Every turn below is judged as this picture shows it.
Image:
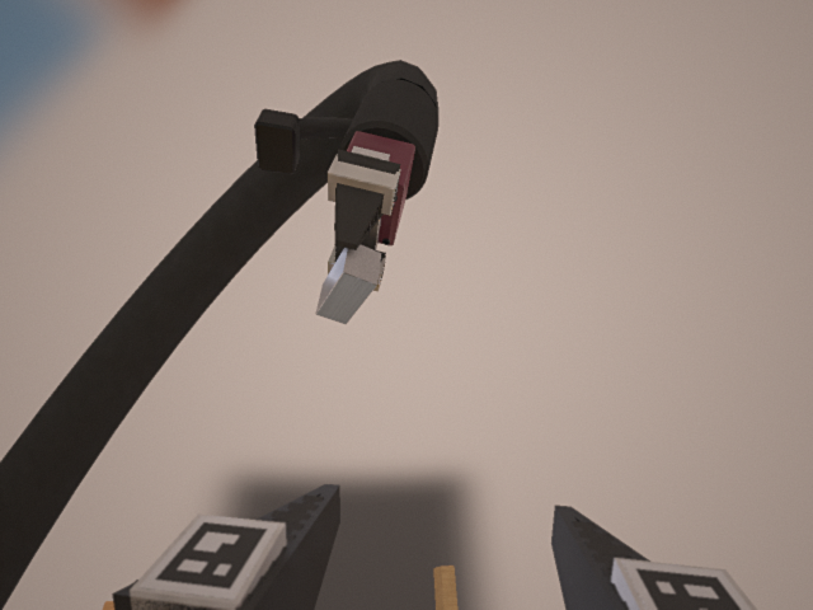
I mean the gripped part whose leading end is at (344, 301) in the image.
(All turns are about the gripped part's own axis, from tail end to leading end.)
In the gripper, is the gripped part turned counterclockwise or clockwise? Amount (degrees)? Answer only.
20 deg clockwise
